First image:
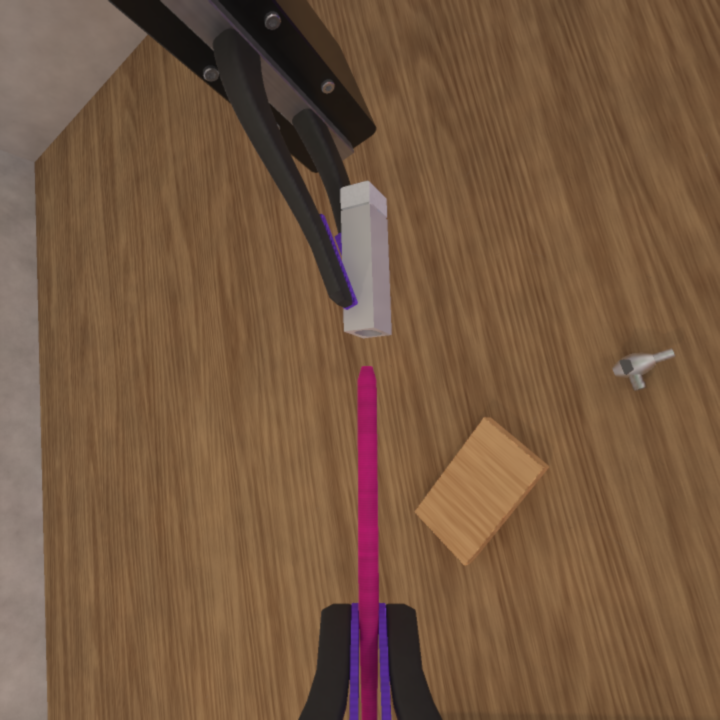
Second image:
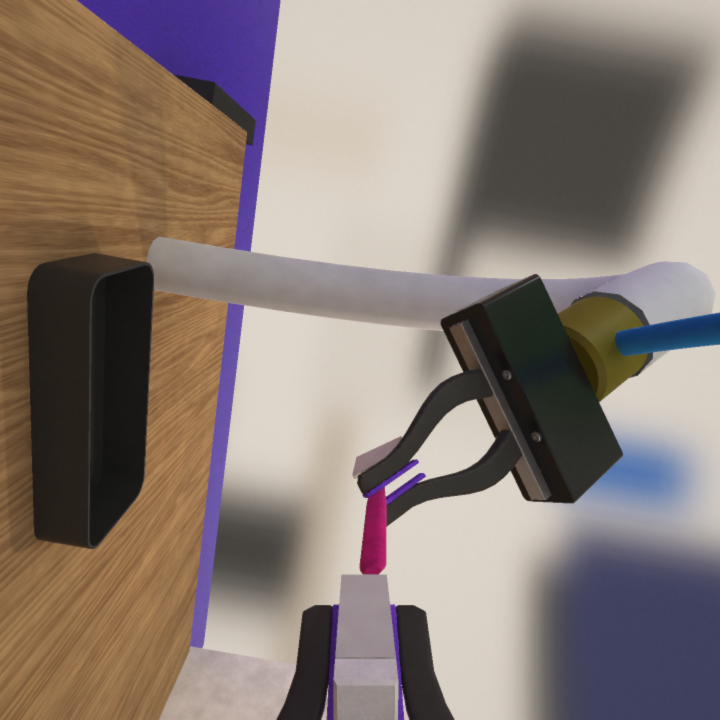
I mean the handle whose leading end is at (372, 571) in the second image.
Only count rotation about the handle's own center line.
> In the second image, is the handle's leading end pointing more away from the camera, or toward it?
toward

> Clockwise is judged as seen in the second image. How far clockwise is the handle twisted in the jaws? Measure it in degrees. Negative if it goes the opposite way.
0

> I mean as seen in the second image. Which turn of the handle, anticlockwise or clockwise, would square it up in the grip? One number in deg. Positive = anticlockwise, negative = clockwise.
0
